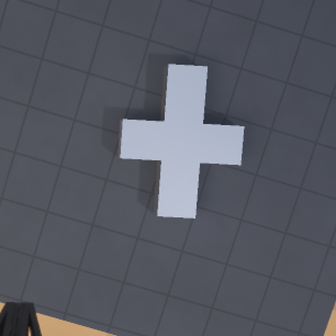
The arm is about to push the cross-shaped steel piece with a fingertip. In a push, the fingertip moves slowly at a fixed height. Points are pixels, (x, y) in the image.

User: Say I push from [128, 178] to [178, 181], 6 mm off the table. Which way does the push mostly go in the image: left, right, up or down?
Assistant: right

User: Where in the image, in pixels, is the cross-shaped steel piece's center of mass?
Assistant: [179, 142]

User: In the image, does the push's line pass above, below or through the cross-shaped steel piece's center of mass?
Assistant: Below it

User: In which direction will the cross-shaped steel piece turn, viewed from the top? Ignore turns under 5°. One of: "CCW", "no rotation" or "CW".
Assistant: CCW
